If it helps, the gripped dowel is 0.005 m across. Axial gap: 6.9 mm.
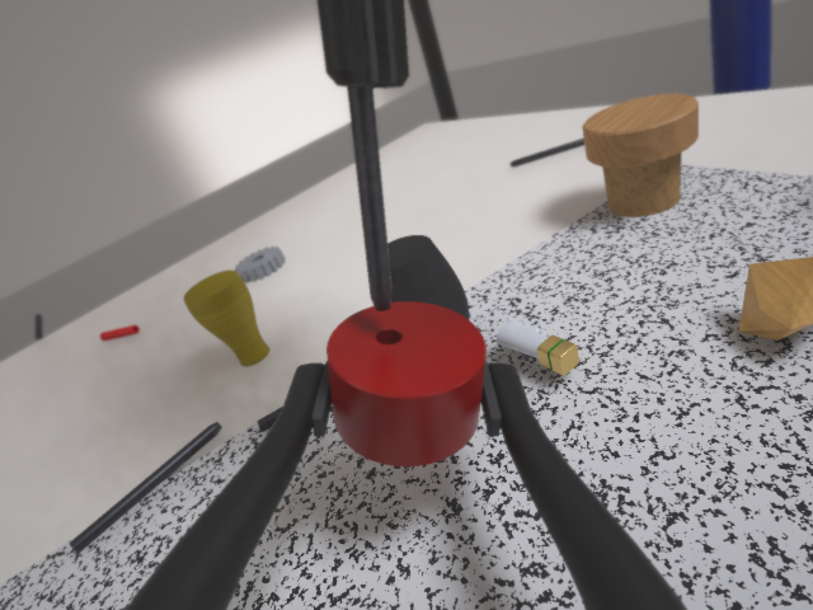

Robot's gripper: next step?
Tilt the gripped dowel's tail end 4° to the right and 11° toward the viewer, pivoting on its tip. Shift the gripped dowel 1 mm to the right and 1 mm toward the viewer. Then push it straight in.
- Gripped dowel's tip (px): x=382, y=308
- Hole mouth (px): x=388, y=336
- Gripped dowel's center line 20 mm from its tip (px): x=373, y=219
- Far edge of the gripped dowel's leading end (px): x=382, y=305
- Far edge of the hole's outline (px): x=388, y=328
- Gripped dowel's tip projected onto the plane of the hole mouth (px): x=383, y=333
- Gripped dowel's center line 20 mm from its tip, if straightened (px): x=380, y=224
